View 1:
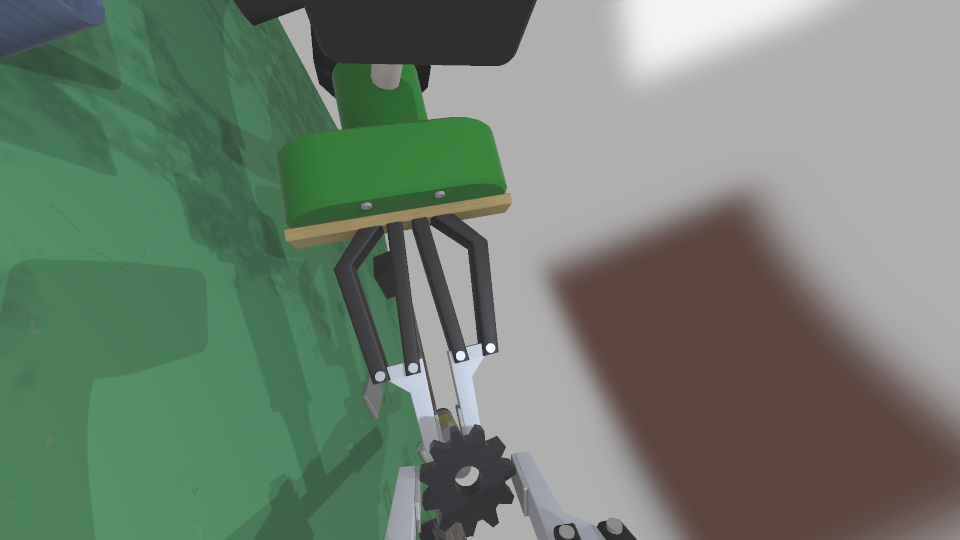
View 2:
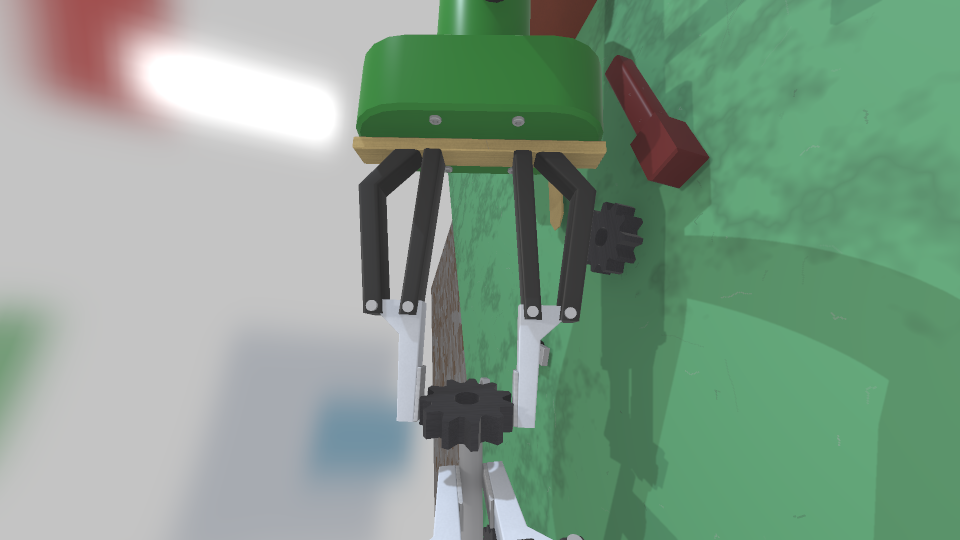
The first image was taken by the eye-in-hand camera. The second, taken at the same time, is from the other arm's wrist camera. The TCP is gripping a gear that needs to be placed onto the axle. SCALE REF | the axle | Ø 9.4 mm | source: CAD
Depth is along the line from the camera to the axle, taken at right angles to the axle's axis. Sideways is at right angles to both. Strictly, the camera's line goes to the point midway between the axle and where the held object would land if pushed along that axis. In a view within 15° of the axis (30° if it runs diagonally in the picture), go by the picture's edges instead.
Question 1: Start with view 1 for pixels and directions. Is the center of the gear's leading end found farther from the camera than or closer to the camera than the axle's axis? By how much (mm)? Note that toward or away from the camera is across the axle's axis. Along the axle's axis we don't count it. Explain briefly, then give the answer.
View 1: leading end at (466, 472), axle at (460, 466)
View 2: leading end at (466, 422), axle at (470, 438)
Let g be the gap along the axis, d the offset away from view 1's camera, and s the offset to the right in view 1
s ≈ 1.4 mm
In view 1 it looks 2.8 mm out along the axis: 0.29 g + 0.96 d - 0.01 s = 2.8
In view 2 it looks 5.7 mm out along the axis: 0.84 g + 0.52 d - 0.13 s = 5.7
Solving: g = 6.4 mm, d = 1.0 mm
=> farther, 1.0 mm
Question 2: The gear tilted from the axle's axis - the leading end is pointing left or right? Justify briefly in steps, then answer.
Leading end at (466, 472)
10 mm back along its center line: (468, 480)
If it were straight, that would be at (469, 480)
The difference has a component of 1.0 px left
At about 2.69 px/mm, that's 1.0 / 2.69 = 0.4 mm
Its tail end leans asin(0.4 / 10) = 2° that way, so its leading end points right
=> right
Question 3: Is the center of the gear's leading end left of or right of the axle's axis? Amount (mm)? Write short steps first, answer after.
Leading end at (466, 472), axle at (460, 466)
Gap along the axis ≈ 6.3 mm
Pushed straight on, it lands at (464, 467)
Its miss has a component of 3.4 px right
Scale that way ≈ 2.42 px/mm
Offset = 3.4 / 2.42 = 1.4 mm
=> right, 1.4 mm
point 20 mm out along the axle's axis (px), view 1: (466, 482)
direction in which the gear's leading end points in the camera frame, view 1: [-0.13, 0.21, 0.97]
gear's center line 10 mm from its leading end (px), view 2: (467, 399)
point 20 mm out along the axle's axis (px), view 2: (470, 391)
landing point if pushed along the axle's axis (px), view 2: (466, 437)
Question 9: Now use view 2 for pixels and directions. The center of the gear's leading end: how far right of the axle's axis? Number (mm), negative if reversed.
-1.6
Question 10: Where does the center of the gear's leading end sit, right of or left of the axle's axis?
left
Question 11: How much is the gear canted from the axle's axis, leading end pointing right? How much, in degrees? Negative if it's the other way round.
-2
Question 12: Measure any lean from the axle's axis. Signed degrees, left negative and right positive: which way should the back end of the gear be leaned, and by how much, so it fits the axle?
-2°
